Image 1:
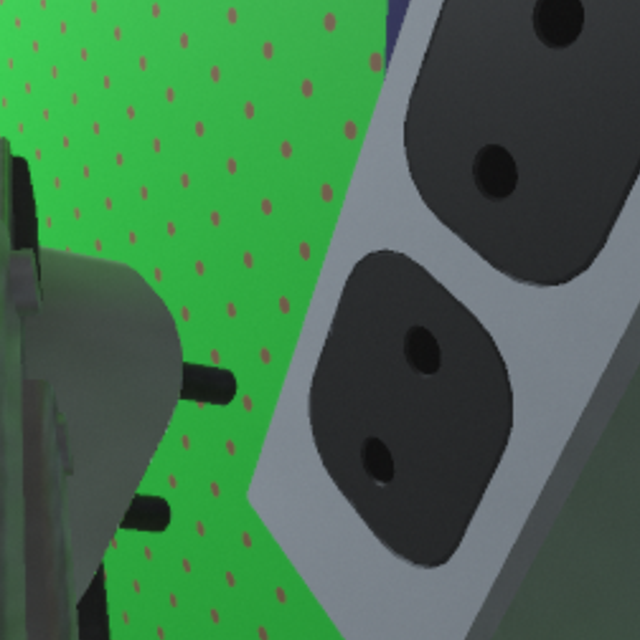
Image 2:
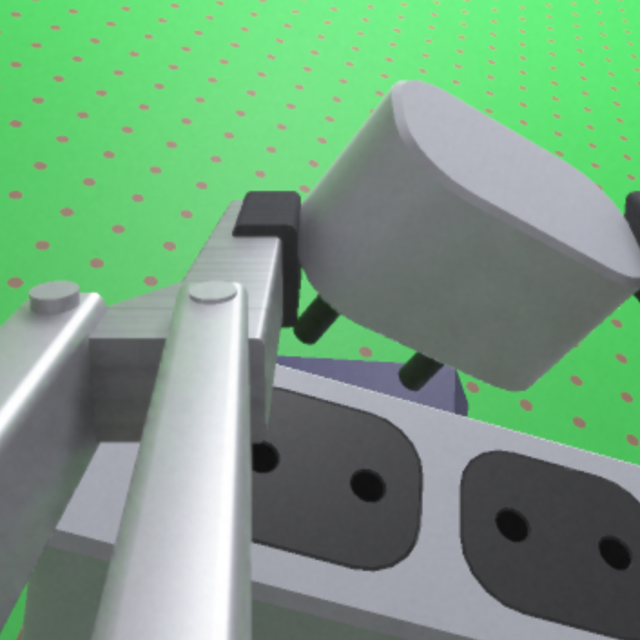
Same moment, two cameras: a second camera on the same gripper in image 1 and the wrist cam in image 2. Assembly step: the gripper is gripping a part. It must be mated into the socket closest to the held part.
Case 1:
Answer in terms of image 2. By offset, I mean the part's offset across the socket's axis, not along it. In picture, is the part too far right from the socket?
No
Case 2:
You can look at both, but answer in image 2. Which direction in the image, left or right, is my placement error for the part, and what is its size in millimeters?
Left, 0.9 mm
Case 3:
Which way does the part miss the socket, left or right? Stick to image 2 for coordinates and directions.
left
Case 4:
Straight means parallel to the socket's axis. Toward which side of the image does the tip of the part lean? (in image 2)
Left
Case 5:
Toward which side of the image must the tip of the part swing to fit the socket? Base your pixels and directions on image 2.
Right
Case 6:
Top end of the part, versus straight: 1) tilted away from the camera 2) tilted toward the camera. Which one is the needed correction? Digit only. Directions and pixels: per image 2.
2
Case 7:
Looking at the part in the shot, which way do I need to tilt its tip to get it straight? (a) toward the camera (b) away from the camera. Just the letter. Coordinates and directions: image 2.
b
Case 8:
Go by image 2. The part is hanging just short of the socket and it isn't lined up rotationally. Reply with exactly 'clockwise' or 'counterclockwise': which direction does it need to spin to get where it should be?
clockwise
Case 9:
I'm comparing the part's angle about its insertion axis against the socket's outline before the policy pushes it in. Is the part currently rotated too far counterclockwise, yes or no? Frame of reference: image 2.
Yes.
